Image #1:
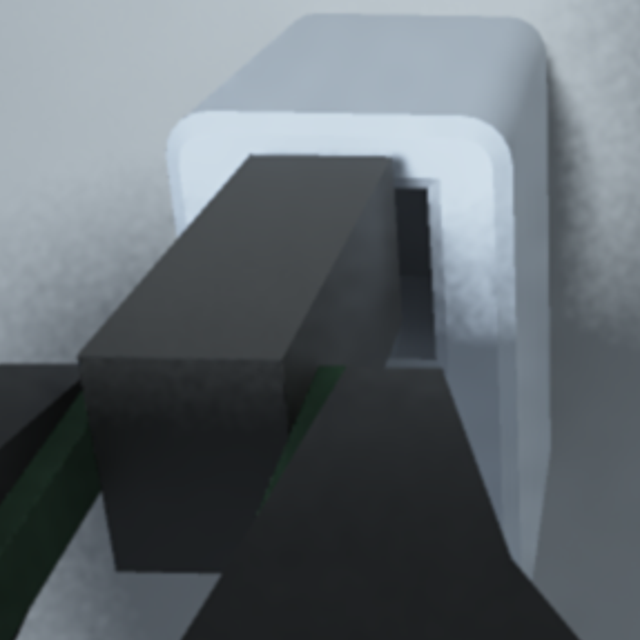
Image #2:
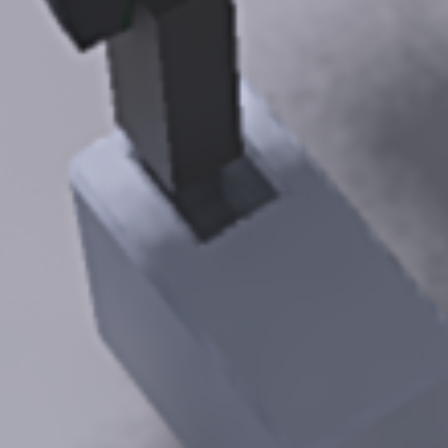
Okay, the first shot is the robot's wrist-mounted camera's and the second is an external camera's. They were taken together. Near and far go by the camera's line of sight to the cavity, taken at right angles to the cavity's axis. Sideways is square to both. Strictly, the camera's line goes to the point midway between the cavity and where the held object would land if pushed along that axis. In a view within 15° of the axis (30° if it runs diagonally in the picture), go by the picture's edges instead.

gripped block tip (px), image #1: (328, 239)
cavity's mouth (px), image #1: (355, 279)
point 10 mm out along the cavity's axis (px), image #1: (333, 320)
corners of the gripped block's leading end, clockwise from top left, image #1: (250, 153), (392, 155), (402, 320), (268, 318)
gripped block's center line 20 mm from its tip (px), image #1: (278, 326)
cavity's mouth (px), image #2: (208, 173)
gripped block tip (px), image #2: (179, 139)
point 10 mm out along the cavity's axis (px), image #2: (204, 136)
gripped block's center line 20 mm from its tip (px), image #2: (172, 60)
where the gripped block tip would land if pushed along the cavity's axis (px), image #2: (181, 153)
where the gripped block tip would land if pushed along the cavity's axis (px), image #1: (337, 225)
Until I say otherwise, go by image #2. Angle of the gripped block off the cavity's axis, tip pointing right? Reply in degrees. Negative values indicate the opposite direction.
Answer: -1
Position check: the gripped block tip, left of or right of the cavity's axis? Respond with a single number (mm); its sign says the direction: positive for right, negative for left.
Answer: -4
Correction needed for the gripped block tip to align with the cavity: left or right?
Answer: right
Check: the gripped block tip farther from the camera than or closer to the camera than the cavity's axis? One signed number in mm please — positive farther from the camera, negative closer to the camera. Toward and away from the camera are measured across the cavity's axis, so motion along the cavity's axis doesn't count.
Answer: 4
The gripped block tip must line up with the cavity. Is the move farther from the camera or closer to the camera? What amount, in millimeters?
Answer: 4 mm closer
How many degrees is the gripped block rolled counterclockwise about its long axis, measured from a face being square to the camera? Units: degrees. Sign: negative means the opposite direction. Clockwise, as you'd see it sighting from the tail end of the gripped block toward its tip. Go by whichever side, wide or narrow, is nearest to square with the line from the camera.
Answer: 29
